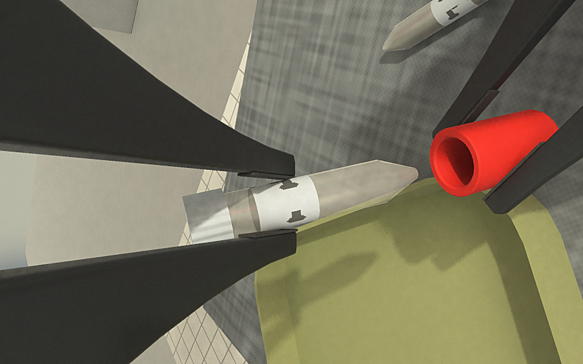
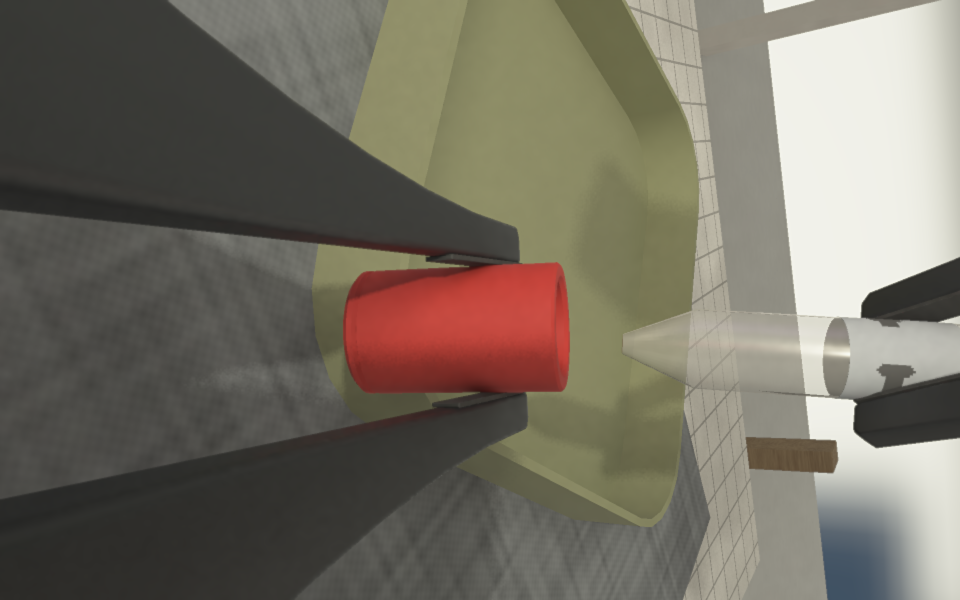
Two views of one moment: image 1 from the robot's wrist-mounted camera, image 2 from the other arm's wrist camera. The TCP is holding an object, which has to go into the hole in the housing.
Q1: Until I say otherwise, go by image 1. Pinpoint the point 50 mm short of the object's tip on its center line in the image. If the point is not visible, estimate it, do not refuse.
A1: (238, 214)
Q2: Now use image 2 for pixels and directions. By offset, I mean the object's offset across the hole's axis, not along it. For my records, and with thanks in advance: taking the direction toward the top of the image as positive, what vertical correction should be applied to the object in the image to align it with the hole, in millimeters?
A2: +3 mm
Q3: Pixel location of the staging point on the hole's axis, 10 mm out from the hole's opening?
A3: (631, 324)
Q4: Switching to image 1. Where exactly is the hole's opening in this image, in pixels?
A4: (452, 163)
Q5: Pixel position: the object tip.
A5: (415, 173)
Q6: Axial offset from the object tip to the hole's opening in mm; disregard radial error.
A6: 8 mm
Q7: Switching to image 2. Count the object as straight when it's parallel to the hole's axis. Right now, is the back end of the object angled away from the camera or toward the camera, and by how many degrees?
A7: Away from the camera, 6 degrees
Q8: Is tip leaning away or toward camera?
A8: toward
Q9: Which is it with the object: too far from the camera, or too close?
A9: Too far from the camera, 5 mm.
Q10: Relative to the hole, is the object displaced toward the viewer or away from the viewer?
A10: Away from the viewer
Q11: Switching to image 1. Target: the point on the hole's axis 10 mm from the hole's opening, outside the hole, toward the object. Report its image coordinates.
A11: (423, 170)
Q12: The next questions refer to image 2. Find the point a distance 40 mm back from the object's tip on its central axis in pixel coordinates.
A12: (903, 361)
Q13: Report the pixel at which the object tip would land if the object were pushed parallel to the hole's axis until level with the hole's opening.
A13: (567, 345)
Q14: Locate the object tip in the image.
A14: (622, 343)
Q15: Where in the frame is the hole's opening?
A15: (562, 326)
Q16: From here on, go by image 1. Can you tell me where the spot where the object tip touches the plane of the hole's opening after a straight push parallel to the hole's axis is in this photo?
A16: (439, 166)
